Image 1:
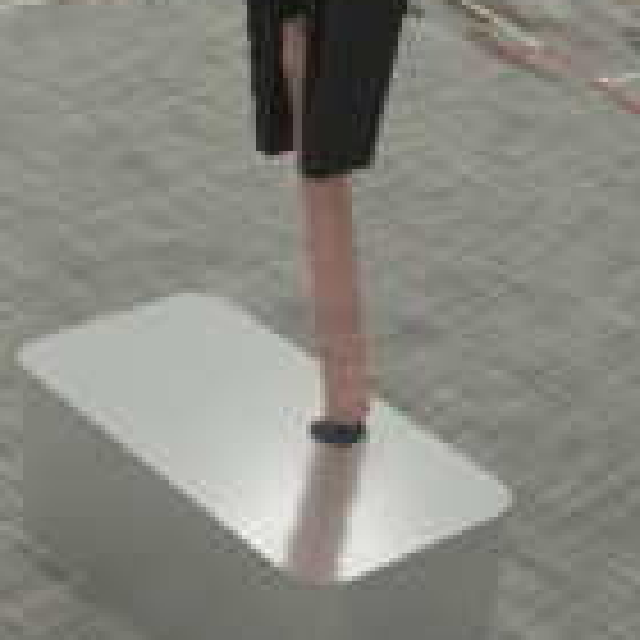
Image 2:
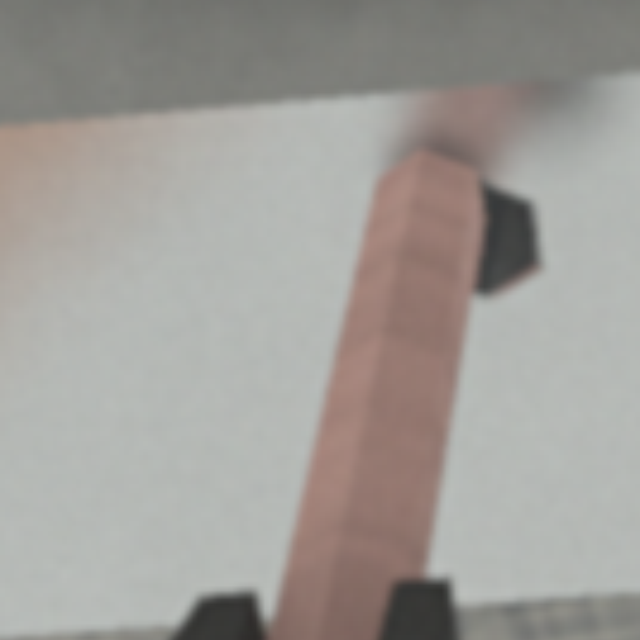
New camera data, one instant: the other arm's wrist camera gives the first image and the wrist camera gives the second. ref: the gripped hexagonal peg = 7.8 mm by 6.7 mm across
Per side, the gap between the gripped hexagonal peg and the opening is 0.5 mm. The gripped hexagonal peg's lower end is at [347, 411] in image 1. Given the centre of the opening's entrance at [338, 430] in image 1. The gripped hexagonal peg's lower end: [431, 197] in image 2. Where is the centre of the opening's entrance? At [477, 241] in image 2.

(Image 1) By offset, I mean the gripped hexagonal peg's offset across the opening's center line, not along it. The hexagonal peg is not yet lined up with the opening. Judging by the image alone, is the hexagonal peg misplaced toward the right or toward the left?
Toward the right
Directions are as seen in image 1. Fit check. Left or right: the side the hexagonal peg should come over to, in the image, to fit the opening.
Left
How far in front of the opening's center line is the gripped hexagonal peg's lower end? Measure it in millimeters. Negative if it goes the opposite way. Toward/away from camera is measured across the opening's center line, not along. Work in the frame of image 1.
-4
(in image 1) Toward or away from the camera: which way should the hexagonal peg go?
Toward the camera
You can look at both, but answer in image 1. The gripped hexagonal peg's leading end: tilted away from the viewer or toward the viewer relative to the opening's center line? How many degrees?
away, 6°
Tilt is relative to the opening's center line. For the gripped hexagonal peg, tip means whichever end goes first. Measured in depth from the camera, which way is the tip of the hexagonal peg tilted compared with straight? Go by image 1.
Away from the camera
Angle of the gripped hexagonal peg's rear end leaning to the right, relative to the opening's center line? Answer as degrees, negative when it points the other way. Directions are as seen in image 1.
-8
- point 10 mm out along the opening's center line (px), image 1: [342, 373]
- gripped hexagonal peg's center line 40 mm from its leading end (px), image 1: [324, 184]
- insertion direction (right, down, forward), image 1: [-0.07, 0.80, 0.59]
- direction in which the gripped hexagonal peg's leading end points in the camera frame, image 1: [0.08, 0.74, 0.66]
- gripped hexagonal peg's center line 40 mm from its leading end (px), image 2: [352, 591]
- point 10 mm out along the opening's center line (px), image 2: [463, 302]
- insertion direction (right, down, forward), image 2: [0.01, -0.47, 0.88]
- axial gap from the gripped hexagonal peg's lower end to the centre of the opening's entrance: 1 mm
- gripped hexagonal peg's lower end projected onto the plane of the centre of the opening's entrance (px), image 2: [432, 192]
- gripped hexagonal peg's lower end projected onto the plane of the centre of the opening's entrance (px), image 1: [347, 416]
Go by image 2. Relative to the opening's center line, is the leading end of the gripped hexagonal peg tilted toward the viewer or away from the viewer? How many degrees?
toward, 10°
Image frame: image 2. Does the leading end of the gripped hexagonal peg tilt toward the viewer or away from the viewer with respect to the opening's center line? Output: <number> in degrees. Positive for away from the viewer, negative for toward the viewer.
-10
